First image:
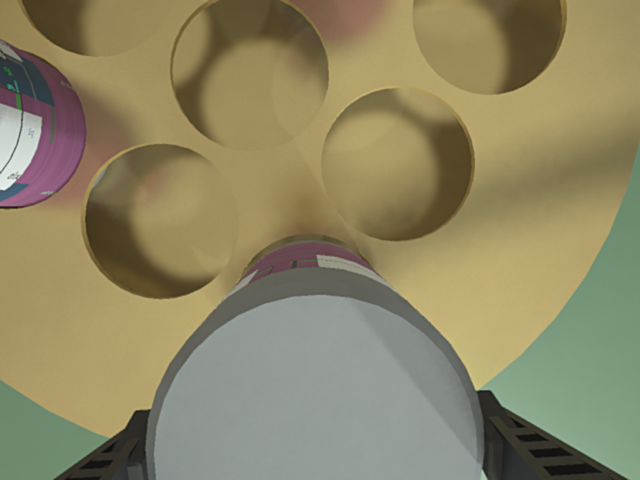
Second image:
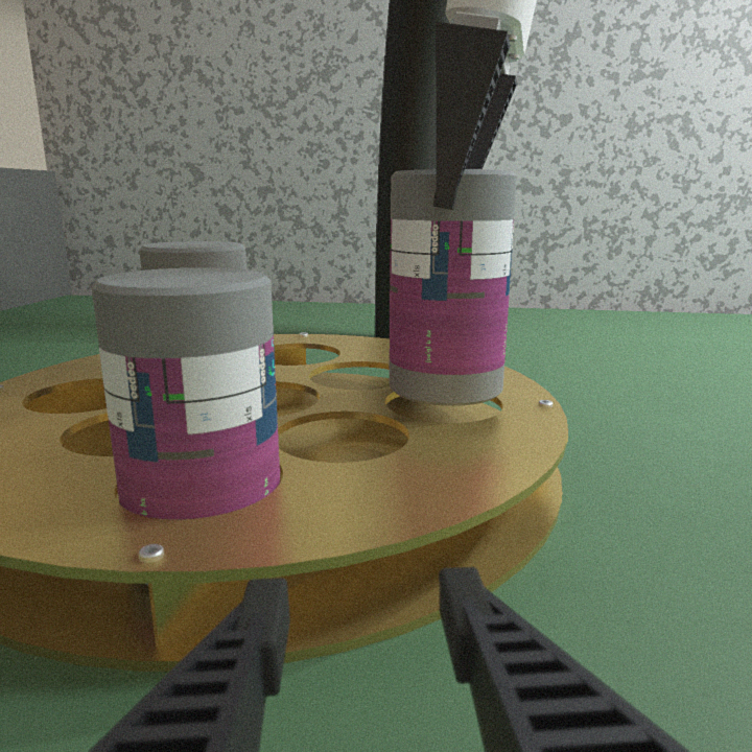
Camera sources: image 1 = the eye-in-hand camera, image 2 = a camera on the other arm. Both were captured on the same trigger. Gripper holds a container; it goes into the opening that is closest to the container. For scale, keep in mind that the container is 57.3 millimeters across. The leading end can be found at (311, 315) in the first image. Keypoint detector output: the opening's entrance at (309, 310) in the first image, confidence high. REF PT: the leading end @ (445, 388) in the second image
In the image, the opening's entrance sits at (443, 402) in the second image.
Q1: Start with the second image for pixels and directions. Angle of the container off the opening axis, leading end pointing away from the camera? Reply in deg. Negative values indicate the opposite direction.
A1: -0.1
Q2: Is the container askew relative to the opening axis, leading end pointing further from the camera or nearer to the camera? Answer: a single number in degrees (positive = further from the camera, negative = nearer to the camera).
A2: -0.1
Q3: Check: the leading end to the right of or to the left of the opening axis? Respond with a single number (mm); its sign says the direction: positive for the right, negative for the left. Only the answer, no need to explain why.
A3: 1
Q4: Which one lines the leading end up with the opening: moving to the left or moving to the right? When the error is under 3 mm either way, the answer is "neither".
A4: neither
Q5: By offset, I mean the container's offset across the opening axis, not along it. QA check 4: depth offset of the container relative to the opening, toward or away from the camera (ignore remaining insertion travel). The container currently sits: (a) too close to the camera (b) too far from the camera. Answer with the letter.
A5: b
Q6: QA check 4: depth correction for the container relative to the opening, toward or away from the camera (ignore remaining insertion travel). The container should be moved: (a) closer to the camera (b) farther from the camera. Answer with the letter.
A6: a
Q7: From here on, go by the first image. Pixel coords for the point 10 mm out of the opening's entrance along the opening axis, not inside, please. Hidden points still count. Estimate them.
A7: (309, 315)
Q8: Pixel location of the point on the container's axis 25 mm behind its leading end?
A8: (311, 332)
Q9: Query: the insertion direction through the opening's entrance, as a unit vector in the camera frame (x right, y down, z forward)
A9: [-0.04, -0.06, 1.00]
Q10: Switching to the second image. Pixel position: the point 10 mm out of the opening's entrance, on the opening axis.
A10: (444, 383)
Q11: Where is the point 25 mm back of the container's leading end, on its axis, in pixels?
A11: (447, 340)
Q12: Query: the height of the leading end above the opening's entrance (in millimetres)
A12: 7
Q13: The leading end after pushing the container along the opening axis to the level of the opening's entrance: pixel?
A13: (444, 401)
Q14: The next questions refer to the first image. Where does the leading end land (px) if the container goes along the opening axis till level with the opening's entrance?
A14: (310, 311)
